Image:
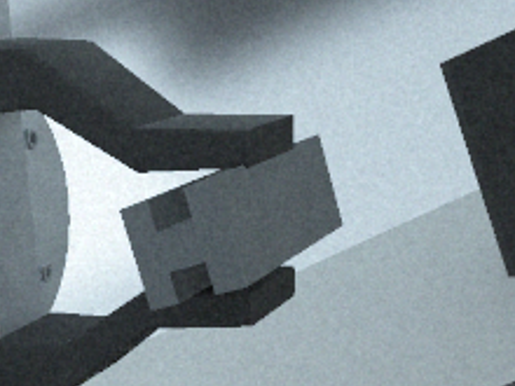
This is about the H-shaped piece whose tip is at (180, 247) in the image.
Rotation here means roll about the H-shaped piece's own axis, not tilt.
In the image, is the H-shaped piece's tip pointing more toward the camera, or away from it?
Toward
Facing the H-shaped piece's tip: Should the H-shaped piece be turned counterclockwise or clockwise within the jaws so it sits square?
Clockwise
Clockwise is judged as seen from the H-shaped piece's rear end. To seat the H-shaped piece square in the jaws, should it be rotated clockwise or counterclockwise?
Counterclockwise
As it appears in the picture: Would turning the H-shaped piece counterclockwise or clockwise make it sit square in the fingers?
Clockwise
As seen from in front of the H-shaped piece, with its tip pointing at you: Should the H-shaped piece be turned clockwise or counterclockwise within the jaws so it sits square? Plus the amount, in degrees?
Clockwise, 15°
